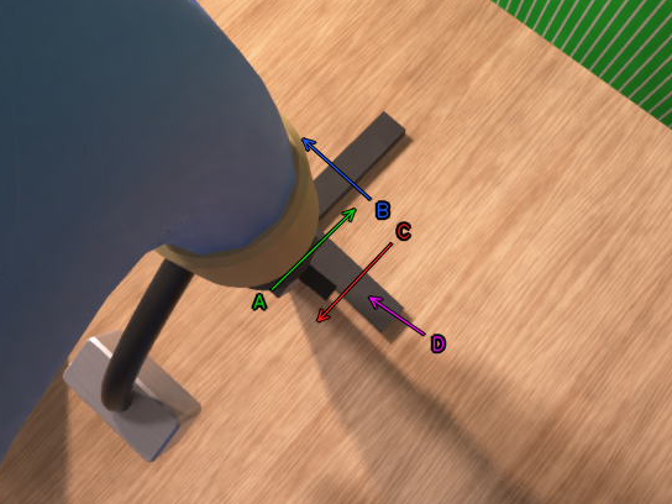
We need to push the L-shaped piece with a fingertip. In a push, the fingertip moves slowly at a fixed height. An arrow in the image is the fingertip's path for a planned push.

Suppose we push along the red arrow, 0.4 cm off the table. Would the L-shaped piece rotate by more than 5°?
Yes
